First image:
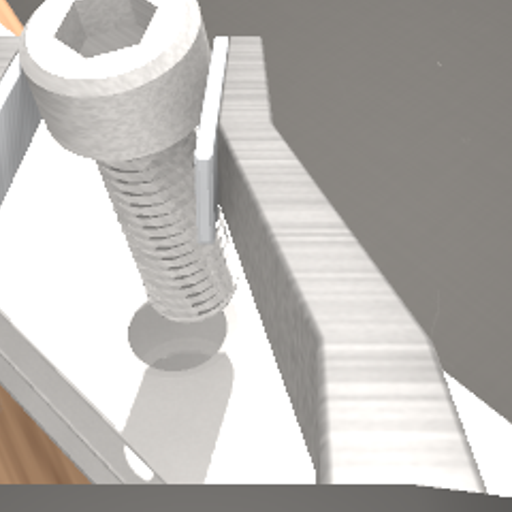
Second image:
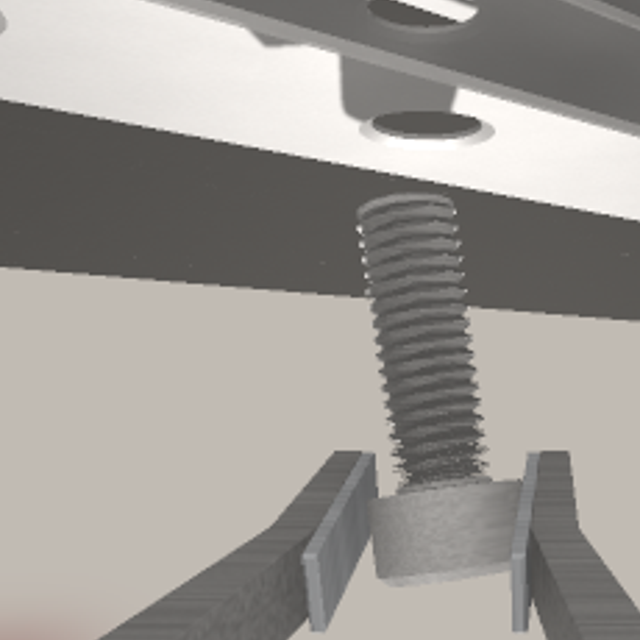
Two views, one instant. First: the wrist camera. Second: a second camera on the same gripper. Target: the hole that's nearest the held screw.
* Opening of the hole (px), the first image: (177, 326)
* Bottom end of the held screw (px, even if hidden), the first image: (193, 285)
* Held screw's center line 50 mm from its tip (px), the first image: (122, 71)
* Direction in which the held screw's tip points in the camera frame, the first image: [0.14, 0.70, 0.70]
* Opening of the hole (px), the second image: (427, 131)
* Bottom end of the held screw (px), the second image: (405, 206)
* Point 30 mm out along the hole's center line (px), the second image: (434, 321)
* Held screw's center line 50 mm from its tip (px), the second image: (448, 518)
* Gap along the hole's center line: 11.8 mm
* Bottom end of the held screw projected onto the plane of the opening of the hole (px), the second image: (402, 131)
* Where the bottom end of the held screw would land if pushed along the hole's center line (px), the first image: (199, 329)
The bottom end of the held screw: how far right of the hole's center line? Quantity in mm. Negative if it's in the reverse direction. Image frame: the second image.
-4.0
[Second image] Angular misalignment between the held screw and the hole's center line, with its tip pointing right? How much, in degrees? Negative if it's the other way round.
-6
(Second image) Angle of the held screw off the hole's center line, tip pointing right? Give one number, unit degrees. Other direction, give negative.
-6
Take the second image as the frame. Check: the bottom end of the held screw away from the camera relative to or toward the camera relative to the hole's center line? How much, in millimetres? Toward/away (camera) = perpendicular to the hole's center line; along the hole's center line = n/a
Toward, 0.1 mm
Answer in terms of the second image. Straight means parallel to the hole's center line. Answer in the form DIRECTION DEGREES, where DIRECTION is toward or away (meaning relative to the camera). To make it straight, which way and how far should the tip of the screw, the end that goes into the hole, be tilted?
toward 4
